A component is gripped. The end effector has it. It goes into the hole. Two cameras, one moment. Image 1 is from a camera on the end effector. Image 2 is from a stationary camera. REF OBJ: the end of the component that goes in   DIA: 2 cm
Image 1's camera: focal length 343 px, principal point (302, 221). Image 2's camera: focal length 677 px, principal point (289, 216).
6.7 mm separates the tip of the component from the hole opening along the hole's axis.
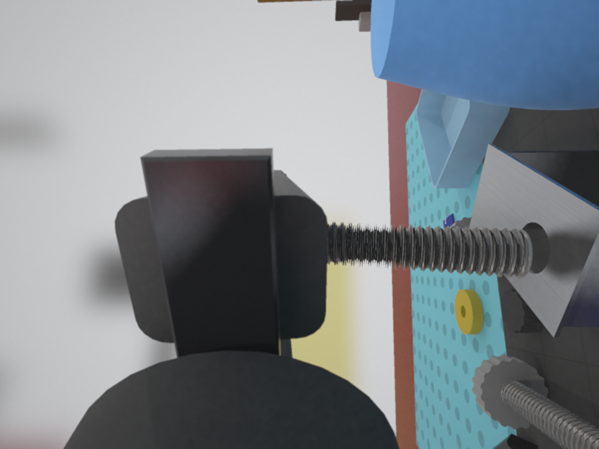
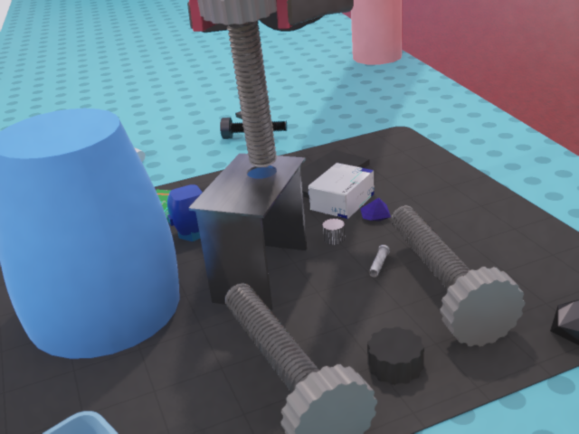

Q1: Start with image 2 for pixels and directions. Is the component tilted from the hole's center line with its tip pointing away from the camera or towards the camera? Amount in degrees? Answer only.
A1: Away, 9°
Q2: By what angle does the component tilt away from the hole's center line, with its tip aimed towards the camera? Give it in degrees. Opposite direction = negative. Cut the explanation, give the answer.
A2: -9
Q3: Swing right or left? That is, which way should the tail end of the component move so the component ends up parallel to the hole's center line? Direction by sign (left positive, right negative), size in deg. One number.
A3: -2
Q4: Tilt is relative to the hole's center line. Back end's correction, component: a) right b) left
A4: a
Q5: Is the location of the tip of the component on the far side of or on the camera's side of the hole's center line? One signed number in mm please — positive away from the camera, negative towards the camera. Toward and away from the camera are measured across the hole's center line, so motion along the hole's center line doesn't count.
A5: 4.7
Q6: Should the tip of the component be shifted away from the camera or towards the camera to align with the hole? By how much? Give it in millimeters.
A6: Towards, 4.7 mm
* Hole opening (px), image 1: (532, 247)
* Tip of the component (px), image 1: (522, 253)
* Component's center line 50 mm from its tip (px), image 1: (393, 246)
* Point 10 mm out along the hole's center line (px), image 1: (507, 247)
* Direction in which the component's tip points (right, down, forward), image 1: [0.98, 0.04, -0.21]
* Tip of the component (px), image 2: (262, 159)
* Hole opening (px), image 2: (261, 171)
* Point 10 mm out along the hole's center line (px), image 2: (260, 158)
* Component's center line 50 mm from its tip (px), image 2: (253, 96)
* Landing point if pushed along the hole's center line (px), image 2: (263, 168)
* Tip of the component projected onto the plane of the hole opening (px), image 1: (539, 253)
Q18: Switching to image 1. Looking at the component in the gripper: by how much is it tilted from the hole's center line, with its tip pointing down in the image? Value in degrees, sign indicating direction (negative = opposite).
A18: 3
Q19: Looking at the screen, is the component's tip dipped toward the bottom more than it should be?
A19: Yes
